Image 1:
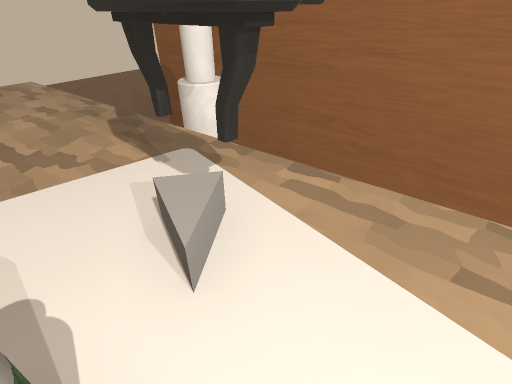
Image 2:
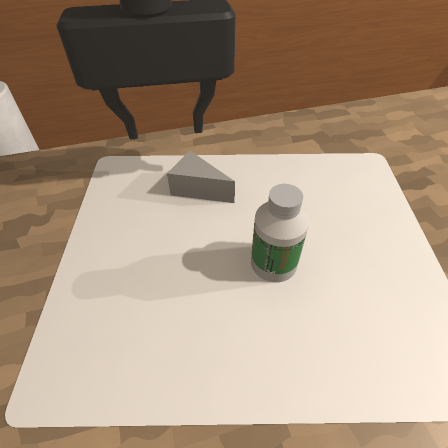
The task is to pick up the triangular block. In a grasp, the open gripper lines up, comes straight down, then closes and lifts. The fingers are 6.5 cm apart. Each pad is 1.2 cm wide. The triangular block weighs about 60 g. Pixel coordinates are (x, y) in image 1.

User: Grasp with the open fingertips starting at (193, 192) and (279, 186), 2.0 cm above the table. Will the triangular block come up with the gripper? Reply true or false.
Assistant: false
